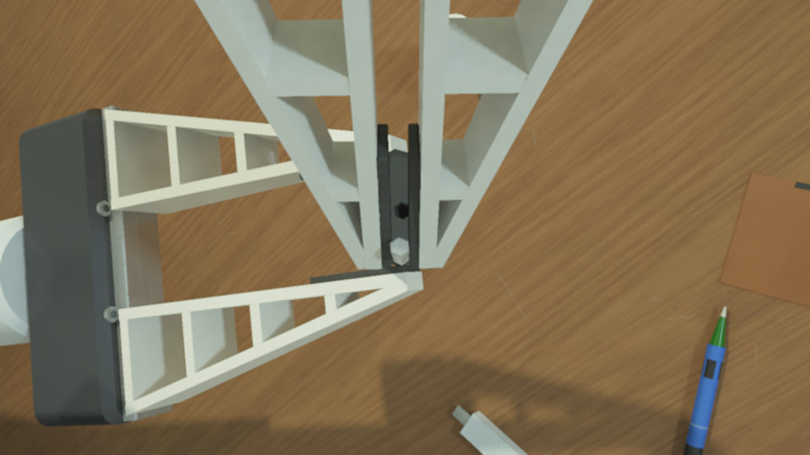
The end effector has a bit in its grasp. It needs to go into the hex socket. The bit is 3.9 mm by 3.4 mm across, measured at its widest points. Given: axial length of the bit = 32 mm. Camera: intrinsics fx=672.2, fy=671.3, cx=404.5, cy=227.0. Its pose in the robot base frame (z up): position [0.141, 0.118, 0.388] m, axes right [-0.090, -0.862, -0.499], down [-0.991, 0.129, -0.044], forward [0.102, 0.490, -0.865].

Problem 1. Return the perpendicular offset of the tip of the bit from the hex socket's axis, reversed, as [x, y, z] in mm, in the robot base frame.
[11.1, -1.1, -0.6]

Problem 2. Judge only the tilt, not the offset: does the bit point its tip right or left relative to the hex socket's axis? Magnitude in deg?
Right, 1°

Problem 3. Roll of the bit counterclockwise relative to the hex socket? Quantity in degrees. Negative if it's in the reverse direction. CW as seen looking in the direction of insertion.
0

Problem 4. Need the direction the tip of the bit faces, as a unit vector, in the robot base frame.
[0.00, 0.50, -0.87]

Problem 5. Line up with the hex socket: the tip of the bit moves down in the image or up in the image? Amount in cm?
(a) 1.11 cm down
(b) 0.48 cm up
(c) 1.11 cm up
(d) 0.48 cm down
c

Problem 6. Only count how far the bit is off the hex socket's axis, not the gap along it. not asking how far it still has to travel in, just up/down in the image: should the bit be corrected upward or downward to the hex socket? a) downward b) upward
b
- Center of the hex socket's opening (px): (402, 210)
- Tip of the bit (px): (401, 257)
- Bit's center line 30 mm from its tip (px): (399, 247)
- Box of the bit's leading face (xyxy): [393, 249, 408, 264]
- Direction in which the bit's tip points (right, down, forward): [0.00, 0.10, 0.99]
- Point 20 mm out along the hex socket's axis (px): (402, 198)
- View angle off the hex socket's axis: 7°

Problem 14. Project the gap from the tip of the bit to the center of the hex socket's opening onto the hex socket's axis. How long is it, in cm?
Can't tell exactly from nearly end-on: roughly 0.00 to 0.40 cm. A side view would settle it.
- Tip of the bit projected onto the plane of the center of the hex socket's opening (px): (401, 257)
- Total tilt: 1°
